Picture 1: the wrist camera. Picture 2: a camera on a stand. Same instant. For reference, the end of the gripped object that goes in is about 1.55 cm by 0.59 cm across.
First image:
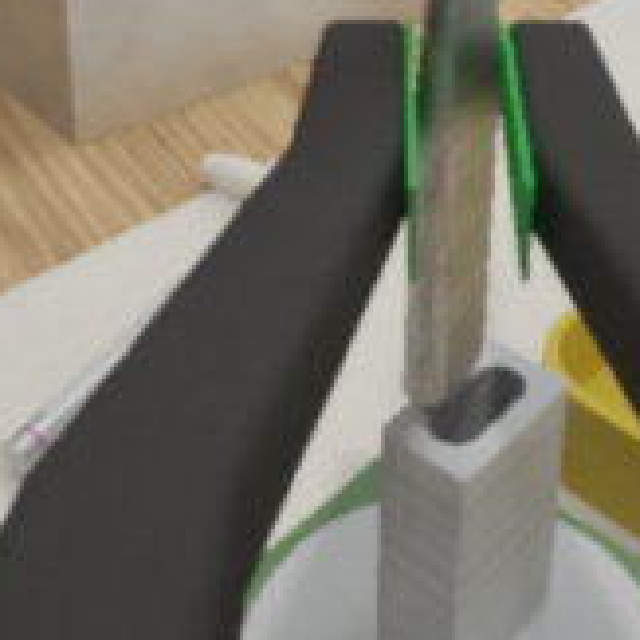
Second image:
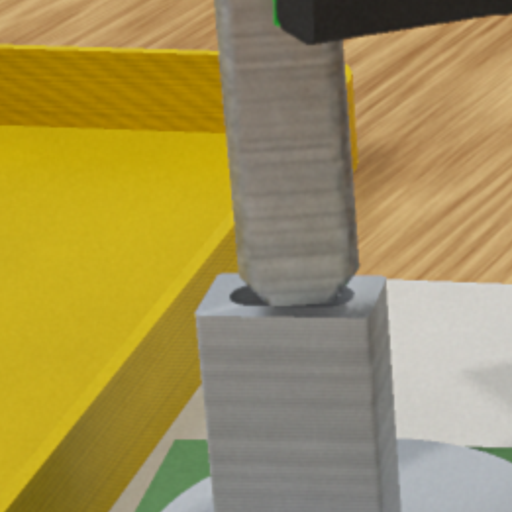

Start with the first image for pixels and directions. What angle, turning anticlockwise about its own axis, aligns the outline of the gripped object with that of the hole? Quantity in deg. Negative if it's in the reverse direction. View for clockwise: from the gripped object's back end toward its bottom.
-11

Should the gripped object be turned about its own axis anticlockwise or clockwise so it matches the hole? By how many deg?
11° clockwise

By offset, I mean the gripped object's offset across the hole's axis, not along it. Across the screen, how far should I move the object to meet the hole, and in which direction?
4.4 mm to the right

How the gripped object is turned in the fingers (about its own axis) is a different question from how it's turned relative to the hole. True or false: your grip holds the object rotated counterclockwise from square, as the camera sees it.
False

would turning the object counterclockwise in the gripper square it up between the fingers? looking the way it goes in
yes

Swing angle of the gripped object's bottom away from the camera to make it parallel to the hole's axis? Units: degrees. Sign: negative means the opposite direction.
0
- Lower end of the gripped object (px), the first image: (443, 391)
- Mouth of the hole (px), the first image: (477, 404)
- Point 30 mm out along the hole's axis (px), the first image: (490, 199)
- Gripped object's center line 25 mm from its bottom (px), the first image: (451, 221)
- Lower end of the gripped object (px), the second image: (301, 299)
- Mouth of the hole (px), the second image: (291, 295)
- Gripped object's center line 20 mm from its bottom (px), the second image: (289, 154)
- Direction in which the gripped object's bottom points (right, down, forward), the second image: [0.04, 0.94, 0.35]
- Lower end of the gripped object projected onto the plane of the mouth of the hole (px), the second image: (302, 307)
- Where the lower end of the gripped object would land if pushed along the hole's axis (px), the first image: (442, 399)
